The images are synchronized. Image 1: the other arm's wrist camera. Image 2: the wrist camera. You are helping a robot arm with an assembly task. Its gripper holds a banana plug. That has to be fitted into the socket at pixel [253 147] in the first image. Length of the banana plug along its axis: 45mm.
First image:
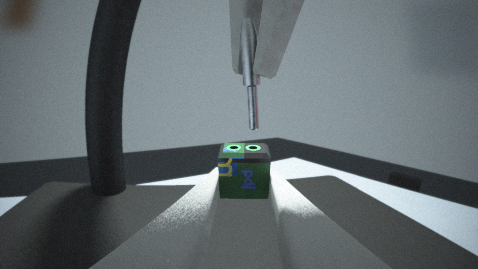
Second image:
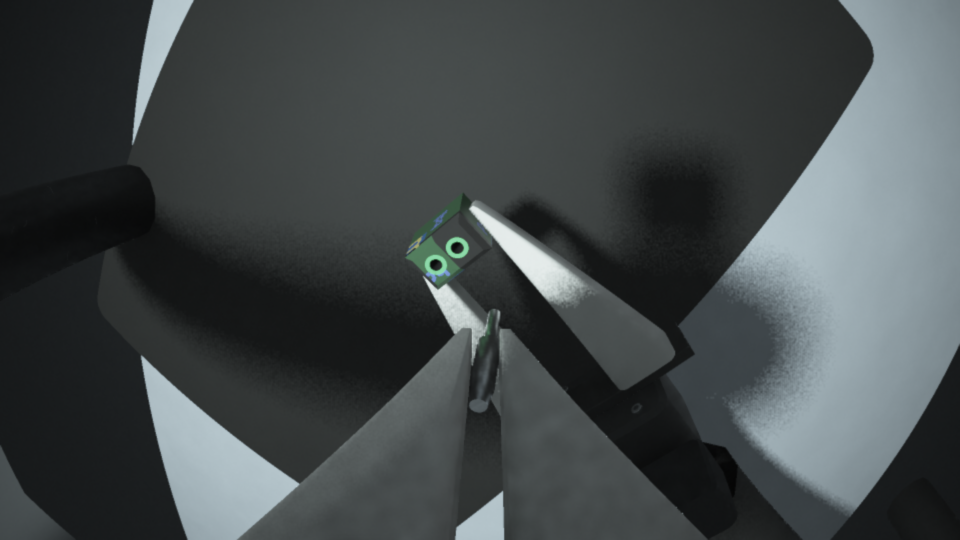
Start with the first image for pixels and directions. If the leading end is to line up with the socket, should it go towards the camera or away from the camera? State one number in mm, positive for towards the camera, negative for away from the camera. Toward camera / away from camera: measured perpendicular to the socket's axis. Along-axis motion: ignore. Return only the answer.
-20.7
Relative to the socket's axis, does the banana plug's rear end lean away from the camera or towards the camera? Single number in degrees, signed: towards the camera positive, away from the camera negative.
-4
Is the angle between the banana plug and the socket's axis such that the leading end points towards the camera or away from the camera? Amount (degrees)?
towards, 4°
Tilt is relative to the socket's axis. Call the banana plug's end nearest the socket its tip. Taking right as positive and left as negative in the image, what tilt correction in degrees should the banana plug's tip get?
-4°
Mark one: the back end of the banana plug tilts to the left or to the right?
left
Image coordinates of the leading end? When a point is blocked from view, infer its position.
(254, 128)
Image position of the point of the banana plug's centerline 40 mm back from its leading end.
(248, 31)
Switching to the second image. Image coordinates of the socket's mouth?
(457, 247)
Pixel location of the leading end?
(494, 313)
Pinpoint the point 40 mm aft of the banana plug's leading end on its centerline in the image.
(480, 393)
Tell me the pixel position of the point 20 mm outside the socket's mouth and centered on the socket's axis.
(453, 274)
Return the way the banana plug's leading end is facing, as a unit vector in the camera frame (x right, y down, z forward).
[0.12, -0.43, 0.89]
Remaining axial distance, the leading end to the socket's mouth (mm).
16.9 mm
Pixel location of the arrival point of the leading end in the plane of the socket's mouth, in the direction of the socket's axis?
(494, 288)
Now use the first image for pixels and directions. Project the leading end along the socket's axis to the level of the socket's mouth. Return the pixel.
(253, 165)
